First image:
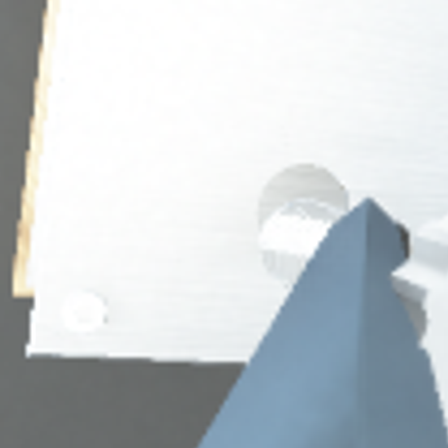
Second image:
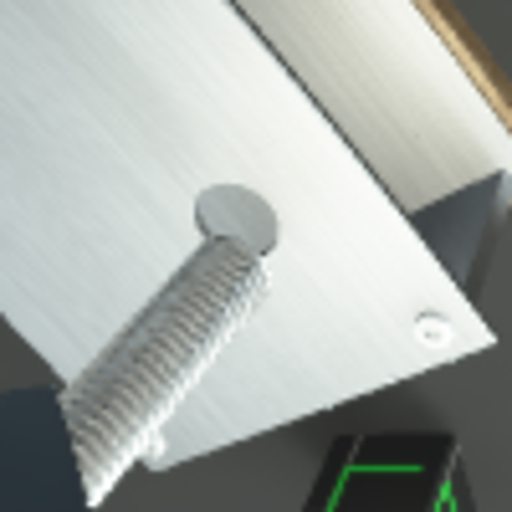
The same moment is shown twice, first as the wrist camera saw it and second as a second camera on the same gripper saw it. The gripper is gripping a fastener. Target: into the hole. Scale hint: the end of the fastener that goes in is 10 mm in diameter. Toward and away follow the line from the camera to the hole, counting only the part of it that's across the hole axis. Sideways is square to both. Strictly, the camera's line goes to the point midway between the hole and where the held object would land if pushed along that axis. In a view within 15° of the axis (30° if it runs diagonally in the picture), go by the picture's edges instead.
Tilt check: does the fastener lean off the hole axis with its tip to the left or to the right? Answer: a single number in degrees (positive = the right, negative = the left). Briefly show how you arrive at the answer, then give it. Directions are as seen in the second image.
Tip at (234, 269)
30 mm back along its center line: (93, 431)
If it were straight, that would be at (124, 450)
The difference has a component of 35.7 px to the left
At about 10.26 px/mm, that's 35.7 / 10.26 = 3.5 mm
Its tail end leans asin(3.5 / 30) = 7° that way, so its tip points to the right
Answer: 7
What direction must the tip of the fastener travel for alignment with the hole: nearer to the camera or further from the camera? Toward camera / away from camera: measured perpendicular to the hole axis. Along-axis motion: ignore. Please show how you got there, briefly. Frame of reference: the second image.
The second image: tip at (234, 269), hole at (236, 221)
The first image: tip at (300, 243), hole at (304, 210)
Let g be the gap along the axis, d the offset away from the second image's camera, and s the offset to the right in the second image
s ≈ 2.8 mm
In the second image it looks 4.7 mm out along the axis: 0.66 g + 0.75 d - 0.01 s = 4.7
In the first image it looks 1.9 mm out along the axis: 0.26 g - 0.77 d - 0.58 s = 1.9
Solving: g = 8.9 mm, d = -1.6 mm
Answer: further
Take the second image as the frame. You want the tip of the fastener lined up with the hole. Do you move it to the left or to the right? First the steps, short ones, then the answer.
Tip at (234, 269), hole at (236, 221)
Gap along the axis ≈ 8.9 mm
Pushed straight in, it lands at (260, 226)
Its miss has a component of 23.1 px to the right
Scale that way ≈ 8.36 px/mm
Offset = 23.1 / 8.36 = 2.8 mm
Answer: left
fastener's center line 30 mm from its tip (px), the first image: (407, 287)
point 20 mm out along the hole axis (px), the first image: (345, 241)
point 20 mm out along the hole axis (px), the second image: (171, 324)
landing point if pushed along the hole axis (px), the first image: (284, 229)
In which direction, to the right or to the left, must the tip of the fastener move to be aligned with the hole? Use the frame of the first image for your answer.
right
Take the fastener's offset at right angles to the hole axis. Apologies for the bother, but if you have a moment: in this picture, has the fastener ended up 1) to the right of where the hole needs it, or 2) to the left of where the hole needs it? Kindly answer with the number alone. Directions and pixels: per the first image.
2
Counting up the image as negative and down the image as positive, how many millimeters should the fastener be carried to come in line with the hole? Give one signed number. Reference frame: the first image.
-2.1 mm
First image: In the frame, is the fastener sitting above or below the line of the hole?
Below
